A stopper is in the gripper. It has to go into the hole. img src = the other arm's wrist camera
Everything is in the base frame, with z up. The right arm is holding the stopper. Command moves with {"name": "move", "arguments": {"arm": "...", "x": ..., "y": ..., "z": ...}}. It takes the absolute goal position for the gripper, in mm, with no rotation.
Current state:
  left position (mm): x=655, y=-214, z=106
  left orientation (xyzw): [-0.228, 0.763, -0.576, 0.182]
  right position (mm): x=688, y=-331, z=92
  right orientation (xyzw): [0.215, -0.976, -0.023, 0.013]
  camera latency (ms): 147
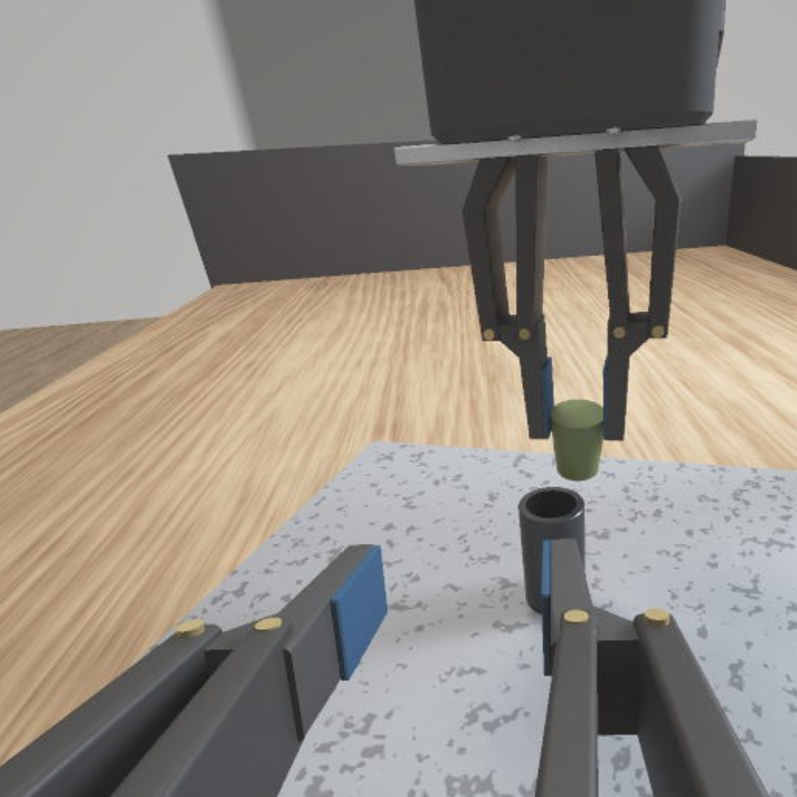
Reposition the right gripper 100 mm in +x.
{"name": "move", "arguments": {"arm": "right", "x": 788, "y": -331, "z": 92}}
